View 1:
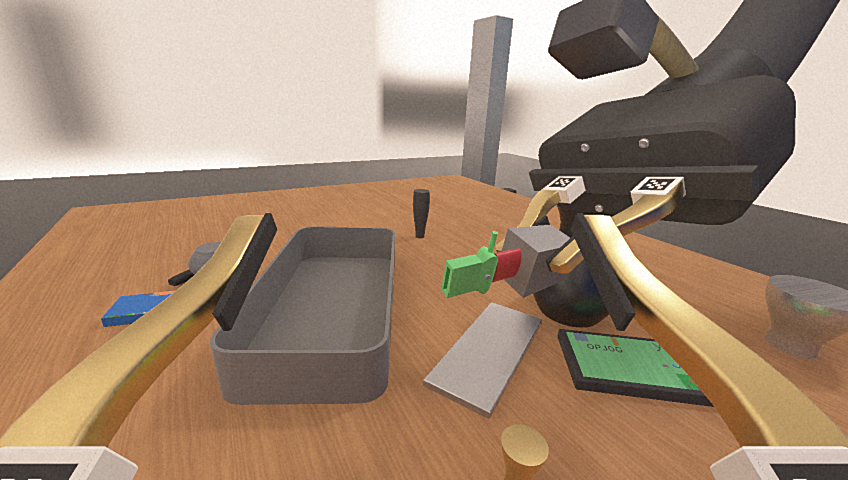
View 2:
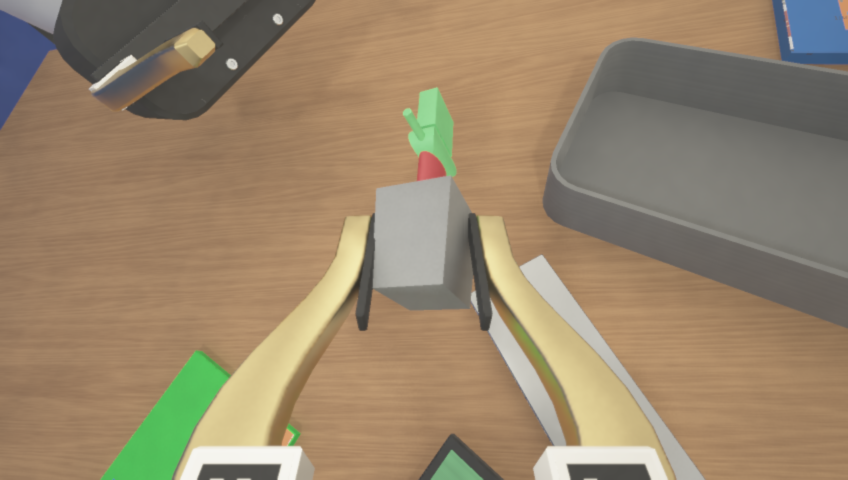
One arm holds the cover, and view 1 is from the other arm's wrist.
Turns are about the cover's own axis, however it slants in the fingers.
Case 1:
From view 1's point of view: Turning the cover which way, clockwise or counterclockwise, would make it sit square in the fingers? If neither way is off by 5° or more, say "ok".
Counterclockwise
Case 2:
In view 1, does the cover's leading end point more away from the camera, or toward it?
Toward
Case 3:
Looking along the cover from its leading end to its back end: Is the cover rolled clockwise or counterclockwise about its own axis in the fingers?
Clockwise
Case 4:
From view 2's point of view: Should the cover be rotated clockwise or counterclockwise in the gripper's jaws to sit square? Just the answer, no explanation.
Clockwise
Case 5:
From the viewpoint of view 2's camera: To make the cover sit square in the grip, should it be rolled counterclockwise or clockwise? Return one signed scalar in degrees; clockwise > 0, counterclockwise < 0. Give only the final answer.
22
